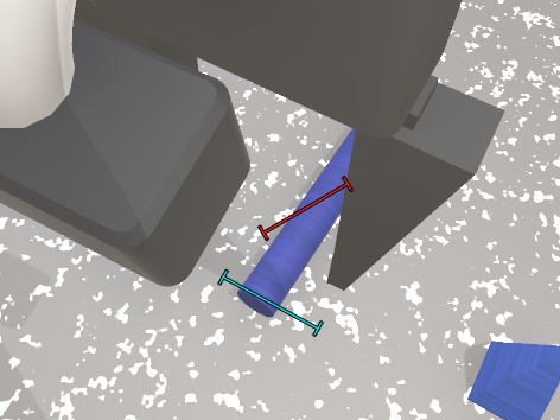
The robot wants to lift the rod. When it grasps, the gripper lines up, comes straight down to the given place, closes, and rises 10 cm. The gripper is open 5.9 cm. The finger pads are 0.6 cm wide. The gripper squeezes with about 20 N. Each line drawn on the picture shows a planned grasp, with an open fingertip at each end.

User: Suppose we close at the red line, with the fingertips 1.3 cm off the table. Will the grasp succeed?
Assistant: No.
